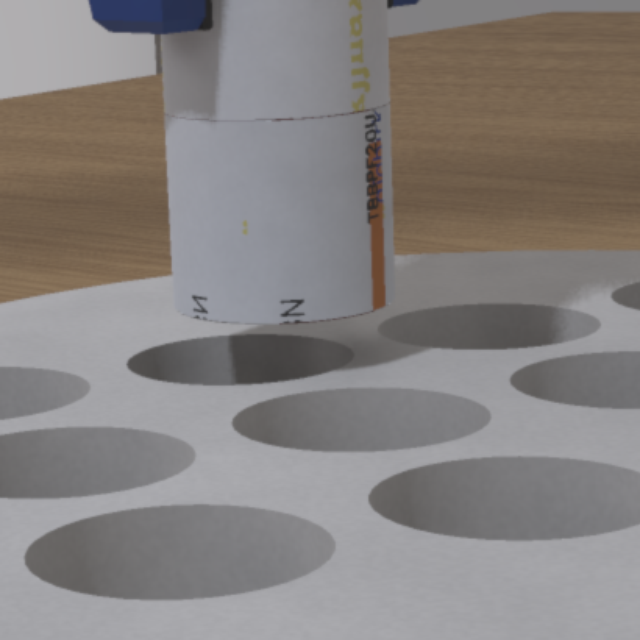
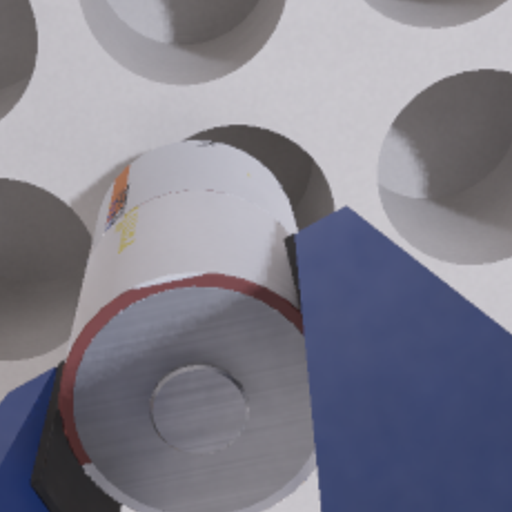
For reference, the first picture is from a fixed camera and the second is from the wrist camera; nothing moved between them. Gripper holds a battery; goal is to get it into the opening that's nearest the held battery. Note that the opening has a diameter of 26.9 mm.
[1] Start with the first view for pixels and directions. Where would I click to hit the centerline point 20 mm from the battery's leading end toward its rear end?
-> (277, 134)
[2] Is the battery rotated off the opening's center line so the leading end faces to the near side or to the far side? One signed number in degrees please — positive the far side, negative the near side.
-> 0
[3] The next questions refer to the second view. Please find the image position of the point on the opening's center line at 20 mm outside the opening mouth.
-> (242, 272)
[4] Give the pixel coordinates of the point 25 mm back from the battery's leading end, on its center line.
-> (197, 306)
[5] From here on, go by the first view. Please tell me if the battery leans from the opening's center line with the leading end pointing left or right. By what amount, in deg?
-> 0 degrees
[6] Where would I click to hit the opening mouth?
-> (239, 358)
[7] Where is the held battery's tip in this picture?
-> (284, 303)
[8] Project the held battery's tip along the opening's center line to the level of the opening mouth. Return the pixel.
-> (286, 354)
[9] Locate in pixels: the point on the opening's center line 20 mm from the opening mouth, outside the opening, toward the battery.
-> (232, 191)
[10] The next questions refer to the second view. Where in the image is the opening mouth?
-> (236, 222)
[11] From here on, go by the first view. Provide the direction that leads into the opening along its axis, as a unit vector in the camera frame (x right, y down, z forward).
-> [0.06, 0.97, 0.22]
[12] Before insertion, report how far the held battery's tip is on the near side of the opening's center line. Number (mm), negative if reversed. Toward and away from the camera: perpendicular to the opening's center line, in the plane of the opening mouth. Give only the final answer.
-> -1.0
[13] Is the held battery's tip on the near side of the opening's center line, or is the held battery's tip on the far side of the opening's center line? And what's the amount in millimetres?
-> 1.0 mm to the far side
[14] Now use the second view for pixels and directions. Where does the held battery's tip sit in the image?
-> (195, 236)
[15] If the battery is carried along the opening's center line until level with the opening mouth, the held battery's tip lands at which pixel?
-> (195, 222)
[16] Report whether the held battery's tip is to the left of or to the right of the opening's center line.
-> Left
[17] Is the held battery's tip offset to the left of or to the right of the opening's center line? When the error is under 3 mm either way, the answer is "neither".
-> Left
